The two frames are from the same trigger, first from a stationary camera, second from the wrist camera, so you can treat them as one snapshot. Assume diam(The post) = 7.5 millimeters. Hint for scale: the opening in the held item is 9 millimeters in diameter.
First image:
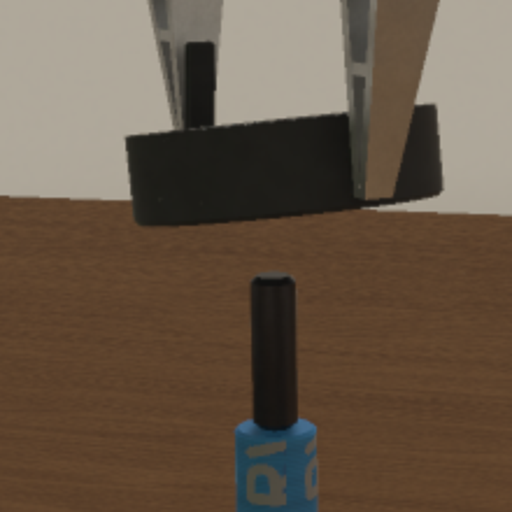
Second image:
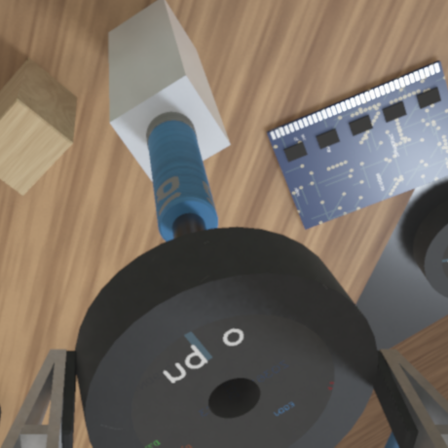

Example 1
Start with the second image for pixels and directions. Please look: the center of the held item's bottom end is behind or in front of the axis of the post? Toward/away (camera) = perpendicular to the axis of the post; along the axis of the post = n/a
behind
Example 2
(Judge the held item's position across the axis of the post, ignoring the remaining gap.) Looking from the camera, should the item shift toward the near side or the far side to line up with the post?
Near side
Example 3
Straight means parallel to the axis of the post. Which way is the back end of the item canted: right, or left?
It's canted right.
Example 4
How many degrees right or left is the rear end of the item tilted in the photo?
9° right.
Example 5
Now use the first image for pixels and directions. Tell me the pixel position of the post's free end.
[272, 274]
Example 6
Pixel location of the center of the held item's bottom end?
[288, 209]
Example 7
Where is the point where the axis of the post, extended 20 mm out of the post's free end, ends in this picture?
[270, 151]
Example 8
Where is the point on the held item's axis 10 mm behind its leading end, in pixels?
[282, 147]
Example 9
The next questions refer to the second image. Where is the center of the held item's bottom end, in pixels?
[209, 342]
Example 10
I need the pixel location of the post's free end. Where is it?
[201, 293]
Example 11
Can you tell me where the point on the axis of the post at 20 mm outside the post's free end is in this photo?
[215, 364]
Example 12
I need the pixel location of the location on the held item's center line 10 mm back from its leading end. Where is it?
[226, 379]
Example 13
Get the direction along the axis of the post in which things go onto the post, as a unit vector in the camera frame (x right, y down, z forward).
[0.00, -0.49, 0.87]
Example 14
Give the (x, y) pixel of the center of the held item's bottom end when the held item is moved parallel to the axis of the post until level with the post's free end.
[203, 307]
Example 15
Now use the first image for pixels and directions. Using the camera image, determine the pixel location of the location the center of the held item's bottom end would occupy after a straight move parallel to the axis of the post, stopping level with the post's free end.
[289, 271]
